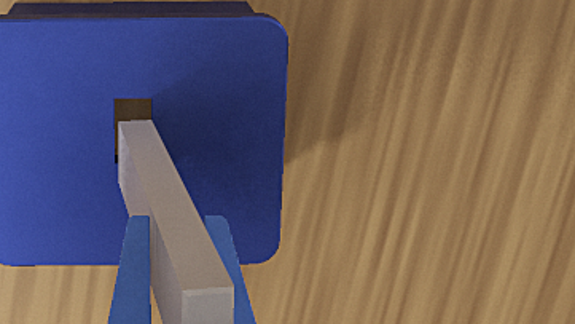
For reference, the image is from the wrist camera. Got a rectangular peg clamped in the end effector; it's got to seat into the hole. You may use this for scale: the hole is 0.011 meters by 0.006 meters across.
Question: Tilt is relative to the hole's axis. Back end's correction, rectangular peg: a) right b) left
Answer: b

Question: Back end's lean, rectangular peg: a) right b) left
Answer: a

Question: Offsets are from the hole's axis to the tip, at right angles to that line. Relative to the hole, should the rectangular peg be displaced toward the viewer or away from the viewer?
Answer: Toward the viewer

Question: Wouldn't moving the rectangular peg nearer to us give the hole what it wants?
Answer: Yes

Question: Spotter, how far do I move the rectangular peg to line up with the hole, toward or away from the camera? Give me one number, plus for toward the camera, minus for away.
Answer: +3.0 mm
